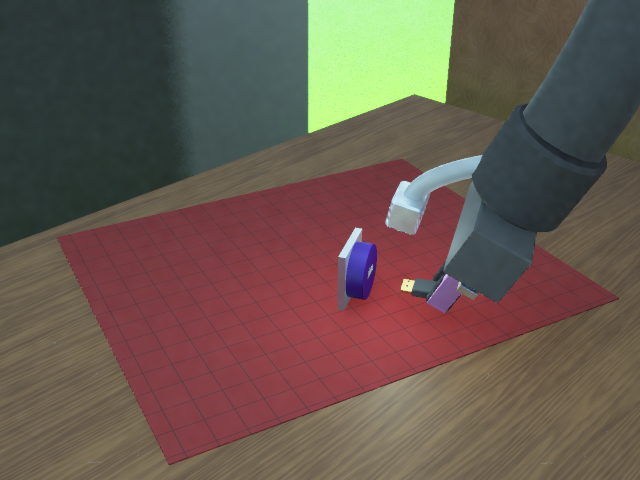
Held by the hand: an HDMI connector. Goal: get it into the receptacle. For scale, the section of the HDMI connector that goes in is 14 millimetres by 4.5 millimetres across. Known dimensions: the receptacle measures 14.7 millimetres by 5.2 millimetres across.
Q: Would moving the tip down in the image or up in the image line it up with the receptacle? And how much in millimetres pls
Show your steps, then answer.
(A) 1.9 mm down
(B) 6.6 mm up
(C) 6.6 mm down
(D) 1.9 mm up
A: Tip at (402, 284), receptacle at (370, 270)
Gap along the axis ≈ 28.0 mm
Pushed straight in, it lands at (367, 278)
Its miss has a component of 8.3 px down in the image
Scale that way ≈ 1.26 px/mm
Offset = 8.3 / 1.26 = 6.6 mm
Answer: B
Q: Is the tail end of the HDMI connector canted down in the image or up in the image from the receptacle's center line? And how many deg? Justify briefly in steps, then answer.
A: Tip at (402, 284)
20 mm back along its center line: (427, 289)
If it were straight, that would be at (427, 289)
The difference has a component of 0.0 px up in the image
At about 1.29 px/mm, that's 0.0 / 1.29 = 0.0 mm
Its tail end leans asin(0.0 / 20) = 0° that way
Answer: 0 degrees
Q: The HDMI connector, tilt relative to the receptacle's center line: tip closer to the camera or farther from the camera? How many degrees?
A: 0 degrees
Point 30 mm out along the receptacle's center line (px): (407, 277)
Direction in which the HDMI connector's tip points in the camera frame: [-0.95, -0.16, 0.27]
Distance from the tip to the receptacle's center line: 8.6 mm
